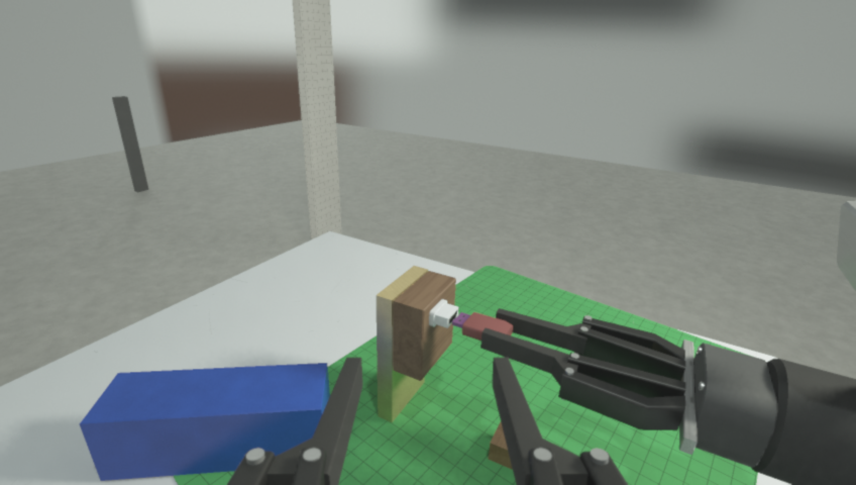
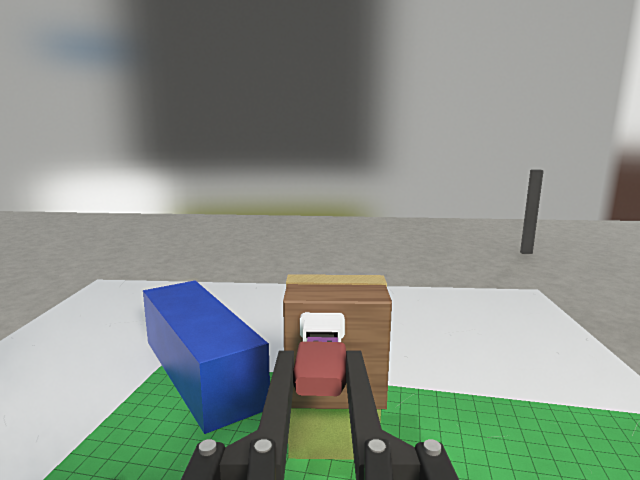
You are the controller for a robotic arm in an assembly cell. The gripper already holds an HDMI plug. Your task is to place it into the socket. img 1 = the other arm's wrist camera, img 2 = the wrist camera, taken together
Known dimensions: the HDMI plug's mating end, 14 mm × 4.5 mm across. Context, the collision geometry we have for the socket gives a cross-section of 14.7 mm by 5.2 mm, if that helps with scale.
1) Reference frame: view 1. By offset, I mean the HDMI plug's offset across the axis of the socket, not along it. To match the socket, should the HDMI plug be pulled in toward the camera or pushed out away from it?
Pulled in
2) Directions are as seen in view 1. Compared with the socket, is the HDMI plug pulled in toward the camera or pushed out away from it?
Pushed out
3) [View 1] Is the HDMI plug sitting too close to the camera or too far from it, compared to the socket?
Too far
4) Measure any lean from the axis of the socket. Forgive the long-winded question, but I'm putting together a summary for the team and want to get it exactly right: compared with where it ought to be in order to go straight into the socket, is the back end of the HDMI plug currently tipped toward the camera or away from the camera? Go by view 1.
Toward
